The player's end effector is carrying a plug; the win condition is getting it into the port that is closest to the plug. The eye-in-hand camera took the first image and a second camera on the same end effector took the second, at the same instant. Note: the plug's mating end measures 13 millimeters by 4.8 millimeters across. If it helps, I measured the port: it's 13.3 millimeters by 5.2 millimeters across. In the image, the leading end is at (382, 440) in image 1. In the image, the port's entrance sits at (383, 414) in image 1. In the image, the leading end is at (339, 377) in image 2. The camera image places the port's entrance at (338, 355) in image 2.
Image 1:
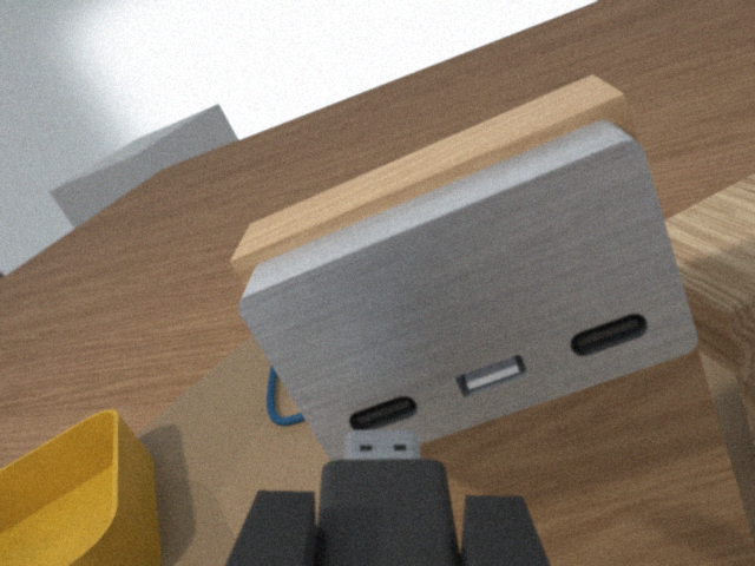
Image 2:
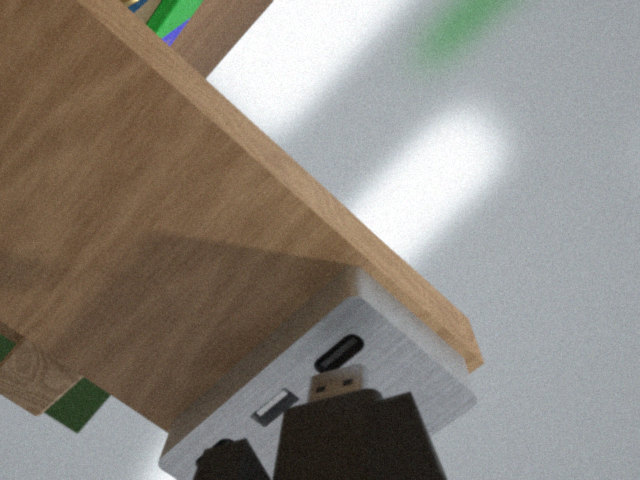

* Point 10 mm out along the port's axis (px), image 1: (382, 450)
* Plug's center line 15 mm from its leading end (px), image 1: (384, 501)
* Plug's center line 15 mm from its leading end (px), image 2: (336, 432)
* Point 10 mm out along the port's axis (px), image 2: (338, 385)
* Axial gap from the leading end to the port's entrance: 7.4 mm
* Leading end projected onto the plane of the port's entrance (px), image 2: (339, 355)
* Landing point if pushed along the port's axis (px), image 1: (382, 414)

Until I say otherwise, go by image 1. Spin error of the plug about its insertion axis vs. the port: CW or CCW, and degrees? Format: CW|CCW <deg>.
CW 24.7

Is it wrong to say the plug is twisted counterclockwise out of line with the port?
Yes

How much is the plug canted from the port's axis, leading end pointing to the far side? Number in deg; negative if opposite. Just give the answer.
1.2

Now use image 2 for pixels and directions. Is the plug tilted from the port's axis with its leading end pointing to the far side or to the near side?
Near side

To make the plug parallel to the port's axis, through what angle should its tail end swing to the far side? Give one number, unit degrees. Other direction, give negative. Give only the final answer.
-2.0
